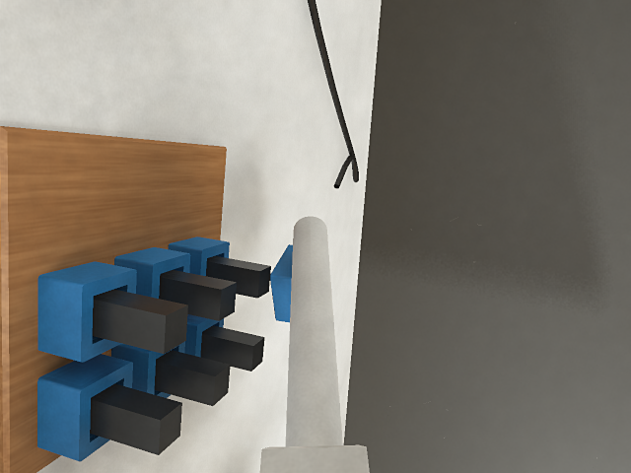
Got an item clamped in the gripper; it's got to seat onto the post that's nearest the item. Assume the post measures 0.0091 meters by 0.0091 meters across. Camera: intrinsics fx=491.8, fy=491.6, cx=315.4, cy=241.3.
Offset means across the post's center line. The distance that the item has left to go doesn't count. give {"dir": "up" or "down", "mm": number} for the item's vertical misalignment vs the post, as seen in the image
{"dir": "up", "mm": 1.0}
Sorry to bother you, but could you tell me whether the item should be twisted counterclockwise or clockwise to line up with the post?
Clockwise
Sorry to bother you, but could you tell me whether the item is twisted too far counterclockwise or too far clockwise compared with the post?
Counterclockwise
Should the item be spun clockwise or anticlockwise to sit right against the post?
clockwise
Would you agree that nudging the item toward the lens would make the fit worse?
No
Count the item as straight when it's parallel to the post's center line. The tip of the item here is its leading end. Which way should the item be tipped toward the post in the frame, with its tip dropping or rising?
rising
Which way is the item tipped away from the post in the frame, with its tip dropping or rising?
dropping
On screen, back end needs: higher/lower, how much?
Lower, 3°
